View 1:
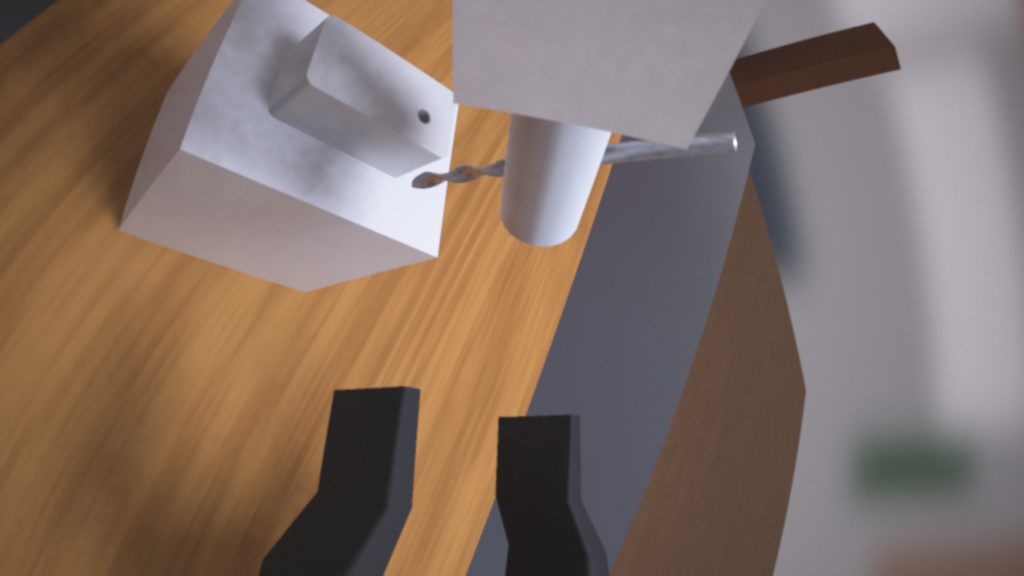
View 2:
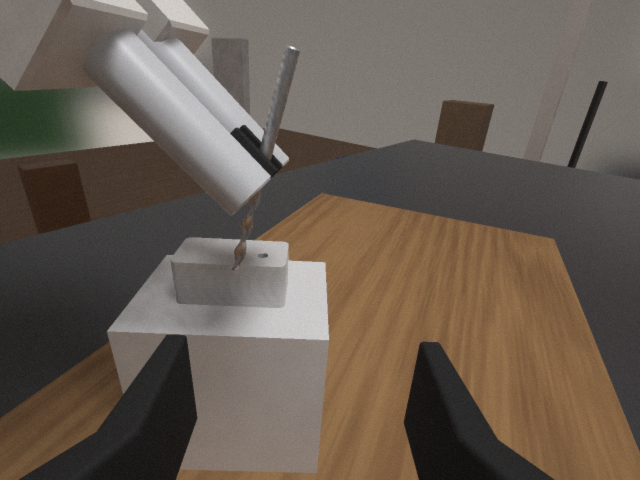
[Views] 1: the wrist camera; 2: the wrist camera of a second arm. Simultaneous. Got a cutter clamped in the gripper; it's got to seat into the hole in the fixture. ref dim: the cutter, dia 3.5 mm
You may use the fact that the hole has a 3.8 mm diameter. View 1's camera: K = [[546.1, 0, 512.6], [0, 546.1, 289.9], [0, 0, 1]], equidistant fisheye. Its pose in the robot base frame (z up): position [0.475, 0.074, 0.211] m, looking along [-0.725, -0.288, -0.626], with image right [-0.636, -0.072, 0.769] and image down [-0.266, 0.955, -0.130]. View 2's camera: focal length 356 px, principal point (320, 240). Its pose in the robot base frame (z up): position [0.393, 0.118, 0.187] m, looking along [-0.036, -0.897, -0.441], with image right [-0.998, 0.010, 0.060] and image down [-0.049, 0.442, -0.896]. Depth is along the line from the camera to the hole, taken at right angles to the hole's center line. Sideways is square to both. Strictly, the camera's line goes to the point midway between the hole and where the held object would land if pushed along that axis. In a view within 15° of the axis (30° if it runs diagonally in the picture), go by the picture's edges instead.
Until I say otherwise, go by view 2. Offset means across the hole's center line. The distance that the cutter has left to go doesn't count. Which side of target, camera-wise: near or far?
Near.
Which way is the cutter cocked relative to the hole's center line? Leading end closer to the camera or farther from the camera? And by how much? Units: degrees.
4 degrees farther
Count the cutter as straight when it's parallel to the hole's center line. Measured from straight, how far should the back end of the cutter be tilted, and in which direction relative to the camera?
4°, away from the camera
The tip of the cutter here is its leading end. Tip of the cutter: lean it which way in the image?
Right
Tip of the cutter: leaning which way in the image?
Left
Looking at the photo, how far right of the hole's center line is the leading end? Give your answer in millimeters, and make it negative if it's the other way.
-9
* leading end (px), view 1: (415, 181)
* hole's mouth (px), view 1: (424, 116)
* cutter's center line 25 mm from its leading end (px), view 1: (526, 164)
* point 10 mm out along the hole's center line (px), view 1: (454, 101)
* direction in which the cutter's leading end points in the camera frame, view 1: [-0.90, 0.04, 0.43]
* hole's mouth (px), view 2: (262, 254)
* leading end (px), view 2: (235, 267)
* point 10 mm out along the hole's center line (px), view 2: (262, 230)
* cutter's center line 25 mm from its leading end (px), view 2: (254, 194)
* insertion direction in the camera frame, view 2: [-0.06, 0.90, 0.44]
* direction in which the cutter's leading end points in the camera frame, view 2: [-0.31, 0.84, 0.44]
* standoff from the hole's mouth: 8 mm
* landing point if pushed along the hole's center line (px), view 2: (237, 288)
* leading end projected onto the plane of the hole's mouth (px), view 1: (392, 191)
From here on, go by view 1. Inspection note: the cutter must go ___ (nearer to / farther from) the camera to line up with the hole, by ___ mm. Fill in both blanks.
Farther from, 20 mm
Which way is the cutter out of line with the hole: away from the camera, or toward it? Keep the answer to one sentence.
It is out of line toward the camera.
